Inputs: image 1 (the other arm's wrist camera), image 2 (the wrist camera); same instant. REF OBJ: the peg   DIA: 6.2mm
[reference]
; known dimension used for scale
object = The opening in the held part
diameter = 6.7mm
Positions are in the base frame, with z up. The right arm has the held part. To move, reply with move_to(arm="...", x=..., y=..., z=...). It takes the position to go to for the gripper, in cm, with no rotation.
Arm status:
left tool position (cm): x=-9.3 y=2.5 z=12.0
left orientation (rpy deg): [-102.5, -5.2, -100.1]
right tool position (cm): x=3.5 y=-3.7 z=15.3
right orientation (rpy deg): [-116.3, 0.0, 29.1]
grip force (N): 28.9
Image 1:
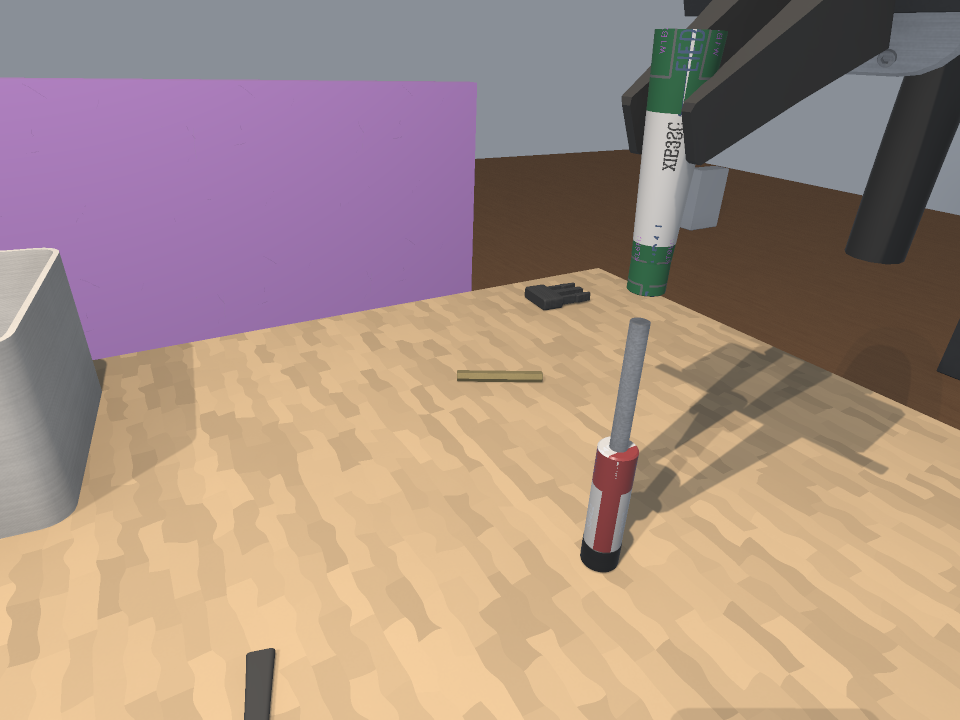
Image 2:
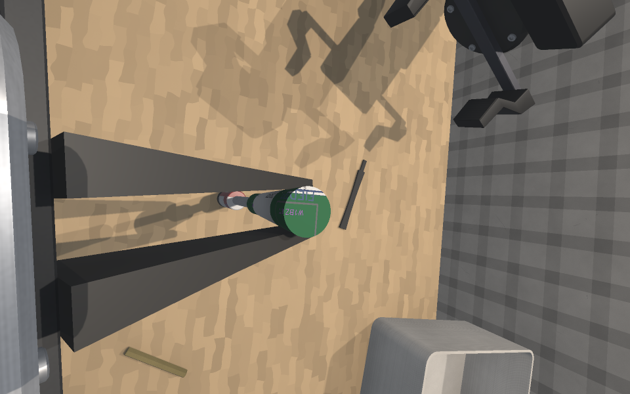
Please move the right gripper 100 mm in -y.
move_to(arm="right", x=3.5, y=-13.7, z=15.3)
